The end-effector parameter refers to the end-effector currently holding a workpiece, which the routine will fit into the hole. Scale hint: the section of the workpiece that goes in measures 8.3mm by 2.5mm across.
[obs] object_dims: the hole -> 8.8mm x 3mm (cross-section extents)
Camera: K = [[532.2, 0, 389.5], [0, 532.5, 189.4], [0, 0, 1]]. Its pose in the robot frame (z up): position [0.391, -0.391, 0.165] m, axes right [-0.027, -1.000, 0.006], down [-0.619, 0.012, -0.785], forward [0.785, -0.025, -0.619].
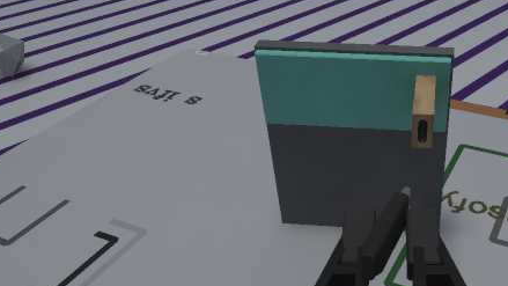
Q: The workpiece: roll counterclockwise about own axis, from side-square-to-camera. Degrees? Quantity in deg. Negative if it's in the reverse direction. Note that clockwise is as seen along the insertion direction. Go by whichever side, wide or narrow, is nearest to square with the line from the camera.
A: +23
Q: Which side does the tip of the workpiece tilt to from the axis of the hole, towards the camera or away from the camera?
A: Away
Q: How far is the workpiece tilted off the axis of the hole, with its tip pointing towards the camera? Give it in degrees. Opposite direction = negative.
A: -13
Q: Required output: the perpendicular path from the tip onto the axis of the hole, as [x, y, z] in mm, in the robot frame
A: [-0.4, -3.8, 12.7]
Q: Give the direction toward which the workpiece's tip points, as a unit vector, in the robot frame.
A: [0.93, -0.28, -0.23]
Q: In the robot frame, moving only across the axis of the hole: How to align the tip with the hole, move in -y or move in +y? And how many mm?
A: -y, 3.8 mm
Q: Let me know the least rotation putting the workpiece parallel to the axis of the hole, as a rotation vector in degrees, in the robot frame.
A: [-2, -14, 10]
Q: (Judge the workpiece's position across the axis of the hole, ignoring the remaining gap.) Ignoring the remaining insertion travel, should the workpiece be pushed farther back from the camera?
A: No.
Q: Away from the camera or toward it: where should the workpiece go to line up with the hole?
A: Toward it
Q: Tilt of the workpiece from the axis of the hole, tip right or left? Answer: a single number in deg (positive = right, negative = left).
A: +11
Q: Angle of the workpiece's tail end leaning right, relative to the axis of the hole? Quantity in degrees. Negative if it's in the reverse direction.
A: -11
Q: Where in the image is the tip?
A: (405, 198)
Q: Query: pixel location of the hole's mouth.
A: (422, 131)
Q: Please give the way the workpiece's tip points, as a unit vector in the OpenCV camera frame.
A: [0.26, -0.40, 0.88]
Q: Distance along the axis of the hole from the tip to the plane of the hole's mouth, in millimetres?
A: 19.3 mm
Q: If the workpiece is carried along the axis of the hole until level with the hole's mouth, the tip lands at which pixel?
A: (409, 162)
